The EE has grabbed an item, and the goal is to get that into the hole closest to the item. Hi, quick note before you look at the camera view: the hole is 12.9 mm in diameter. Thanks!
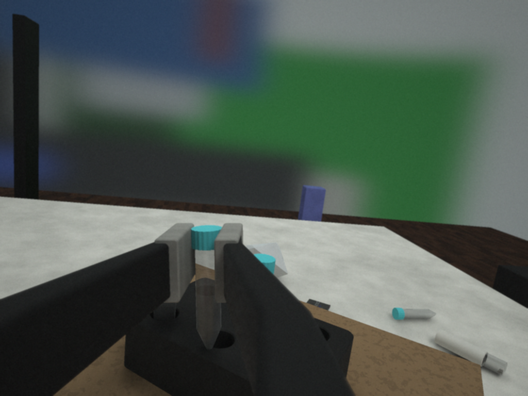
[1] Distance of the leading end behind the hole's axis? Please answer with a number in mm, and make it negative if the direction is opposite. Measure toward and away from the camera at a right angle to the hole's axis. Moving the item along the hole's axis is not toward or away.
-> -7.3
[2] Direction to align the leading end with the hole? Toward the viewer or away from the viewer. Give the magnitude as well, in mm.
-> 7.3 mm away
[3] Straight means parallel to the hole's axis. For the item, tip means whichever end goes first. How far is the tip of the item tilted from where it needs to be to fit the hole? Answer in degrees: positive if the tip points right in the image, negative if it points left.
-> +7°
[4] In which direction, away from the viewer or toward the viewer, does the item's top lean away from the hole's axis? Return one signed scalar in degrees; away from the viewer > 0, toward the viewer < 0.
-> 4
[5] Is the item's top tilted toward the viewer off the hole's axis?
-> no
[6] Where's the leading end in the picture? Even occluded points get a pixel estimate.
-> [209, 347]
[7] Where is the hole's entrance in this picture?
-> [219, 338]
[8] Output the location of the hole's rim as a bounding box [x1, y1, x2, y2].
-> [204, 329, 234, 347]
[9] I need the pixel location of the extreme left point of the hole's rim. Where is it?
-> [204, 337]
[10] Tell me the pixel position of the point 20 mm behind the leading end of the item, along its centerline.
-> [208, 299]
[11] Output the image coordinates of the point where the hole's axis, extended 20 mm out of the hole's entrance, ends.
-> [224, 294]
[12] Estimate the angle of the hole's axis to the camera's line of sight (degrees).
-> 57
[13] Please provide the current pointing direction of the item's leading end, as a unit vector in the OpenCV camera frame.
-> [0.00, 0.99, 0.12]
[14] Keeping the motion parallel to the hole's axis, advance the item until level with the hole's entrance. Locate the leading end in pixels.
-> [209, 348]
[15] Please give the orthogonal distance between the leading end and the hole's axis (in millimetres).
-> 8.2
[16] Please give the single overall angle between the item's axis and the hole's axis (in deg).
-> 8
